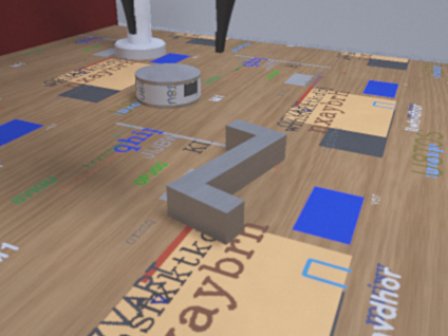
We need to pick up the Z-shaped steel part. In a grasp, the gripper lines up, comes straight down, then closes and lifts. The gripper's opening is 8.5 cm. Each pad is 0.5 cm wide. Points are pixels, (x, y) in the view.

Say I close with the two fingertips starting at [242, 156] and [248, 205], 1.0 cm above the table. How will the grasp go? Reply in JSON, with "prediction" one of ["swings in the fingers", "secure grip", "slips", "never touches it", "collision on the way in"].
{"prediction": "swings in the fingers"}
